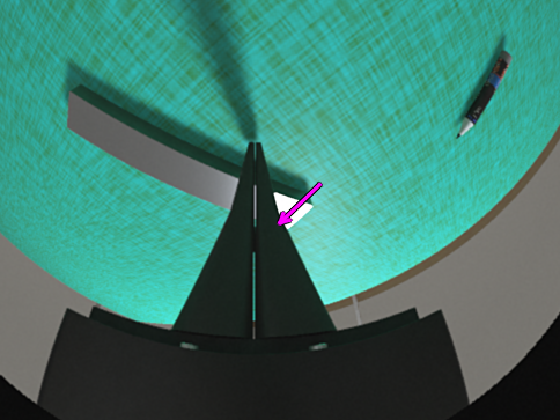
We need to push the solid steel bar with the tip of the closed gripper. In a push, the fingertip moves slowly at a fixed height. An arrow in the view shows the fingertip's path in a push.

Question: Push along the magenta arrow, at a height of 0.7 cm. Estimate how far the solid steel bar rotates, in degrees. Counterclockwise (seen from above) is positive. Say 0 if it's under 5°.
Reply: -18
